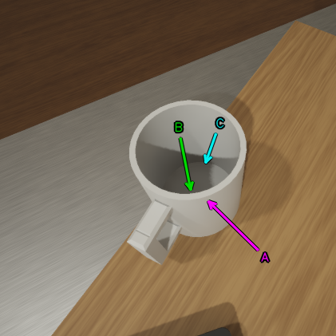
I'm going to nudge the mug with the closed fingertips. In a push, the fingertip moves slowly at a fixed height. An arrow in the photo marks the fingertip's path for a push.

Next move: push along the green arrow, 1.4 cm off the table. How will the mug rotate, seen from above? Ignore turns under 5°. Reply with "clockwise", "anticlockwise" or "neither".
neither
